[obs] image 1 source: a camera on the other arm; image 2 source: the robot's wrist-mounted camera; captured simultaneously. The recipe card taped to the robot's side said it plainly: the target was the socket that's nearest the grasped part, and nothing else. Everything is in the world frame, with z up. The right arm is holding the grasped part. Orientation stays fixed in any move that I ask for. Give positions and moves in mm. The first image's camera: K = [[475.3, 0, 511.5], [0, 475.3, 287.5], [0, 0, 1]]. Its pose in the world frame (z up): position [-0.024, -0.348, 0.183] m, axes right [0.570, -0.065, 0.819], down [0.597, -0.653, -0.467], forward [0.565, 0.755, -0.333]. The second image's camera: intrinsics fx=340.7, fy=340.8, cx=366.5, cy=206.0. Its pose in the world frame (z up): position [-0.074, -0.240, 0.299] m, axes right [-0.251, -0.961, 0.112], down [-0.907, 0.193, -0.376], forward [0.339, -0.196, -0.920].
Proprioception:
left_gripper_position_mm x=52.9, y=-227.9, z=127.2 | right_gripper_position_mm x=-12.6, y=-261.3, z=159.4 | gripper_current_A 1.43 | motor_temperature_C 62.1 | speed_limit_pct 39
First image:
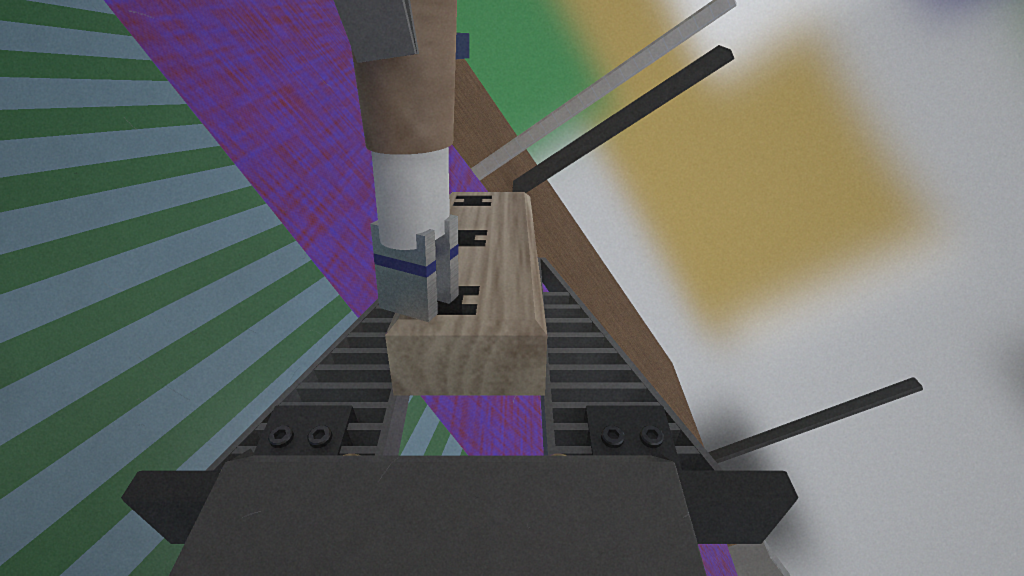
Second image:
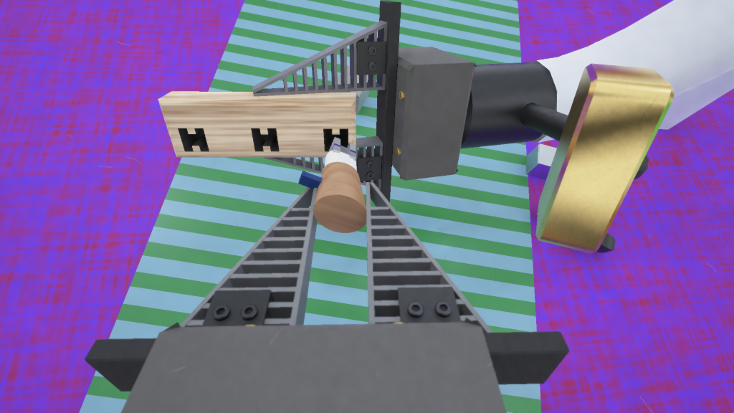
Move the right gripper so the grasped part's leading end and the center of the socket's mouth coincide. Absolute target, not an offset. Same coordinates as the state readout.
x=-8.3, y=-259.4, z=163.5
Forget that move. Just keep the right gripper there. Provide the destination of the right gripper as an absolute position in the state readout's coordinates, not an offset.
x=-12.6, y=-261.3, z=159.4
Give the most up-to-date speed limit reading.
39%
